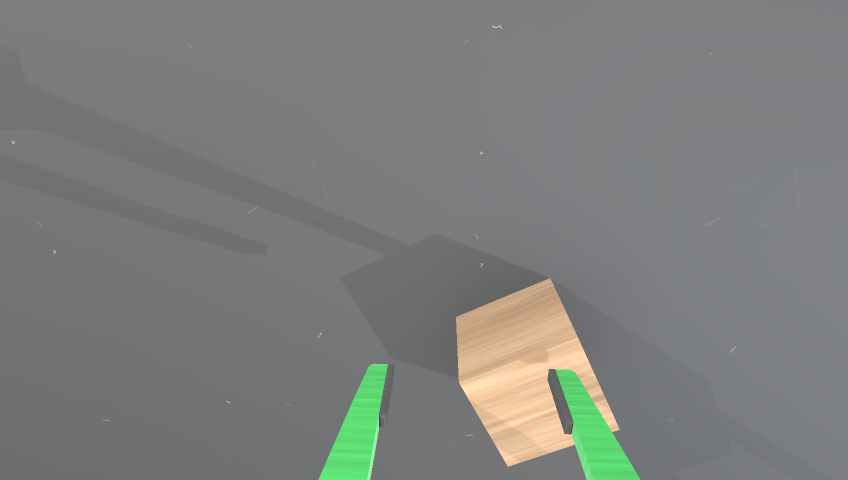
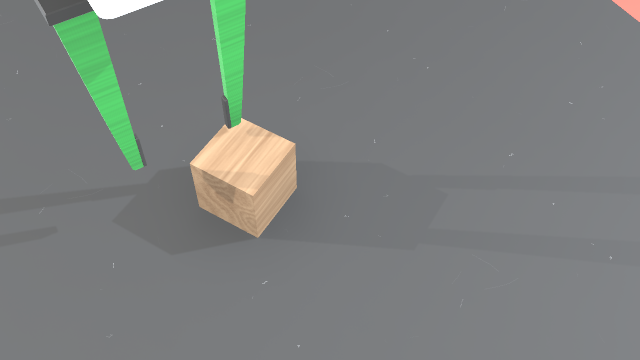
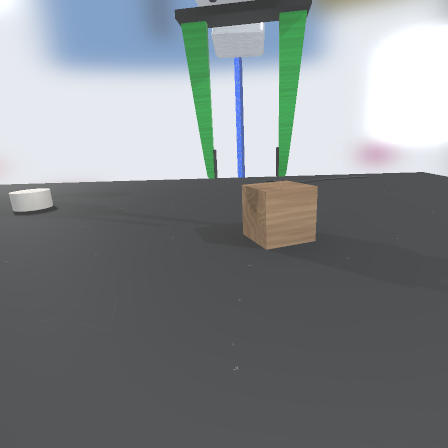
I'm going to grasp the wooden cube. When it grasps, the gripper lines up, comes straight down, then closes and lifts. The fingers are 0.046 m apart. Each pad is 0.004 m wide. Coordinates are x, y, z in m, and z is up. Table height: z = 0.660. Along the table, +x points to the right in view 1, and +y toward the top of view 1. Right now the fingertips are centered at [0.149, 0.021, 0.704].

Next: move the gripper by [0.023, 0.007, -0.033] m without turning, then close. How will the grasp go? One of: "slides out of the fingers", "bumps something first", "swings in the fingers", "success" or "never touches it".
slides out of the fingers

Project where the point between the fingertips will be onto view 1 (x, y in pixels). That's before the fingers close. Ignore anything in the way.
[531, 299]
